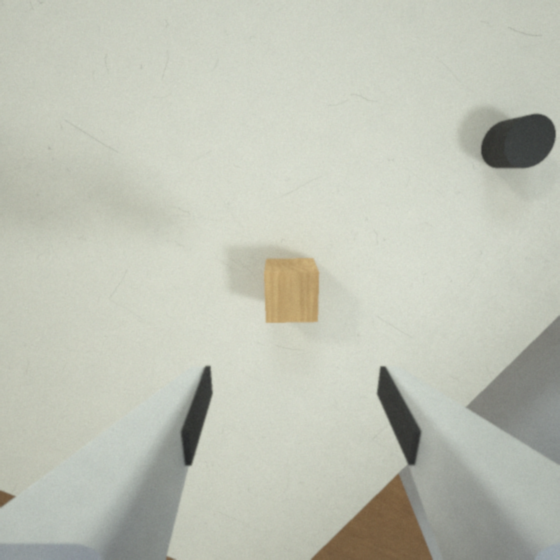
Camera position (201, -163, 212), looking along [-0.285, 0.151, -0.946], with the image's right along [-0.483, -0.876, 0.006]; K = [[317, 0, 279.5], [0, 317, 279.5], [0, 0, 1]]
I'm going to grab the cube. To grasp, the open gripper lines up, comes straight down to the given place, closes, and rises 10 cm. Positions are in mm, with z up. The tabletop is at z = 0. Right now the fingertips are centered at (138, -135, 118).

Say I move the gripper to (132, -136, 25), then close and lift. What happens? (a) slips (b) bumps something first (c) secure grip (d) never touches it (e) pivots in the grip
c

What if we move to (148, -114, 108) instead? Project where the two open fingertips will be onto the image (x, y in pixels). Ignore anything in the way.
(159, 366) and (311, 366)

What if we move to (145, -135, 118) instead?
(200, 364) and (369, 364)

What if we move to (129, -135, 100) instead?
(232, 367) and (372, 367)

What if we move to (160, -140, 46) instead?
(224, 262) and (331, 263)

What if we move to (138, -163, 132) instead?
(284, 369) and (481, 369)

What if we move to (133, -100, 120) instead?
(139, 431) and (297, 431)

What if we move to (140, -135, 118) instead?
(208, 375) and (375, 375)

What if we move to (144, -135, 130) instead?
(195, 389) and (381, 389)
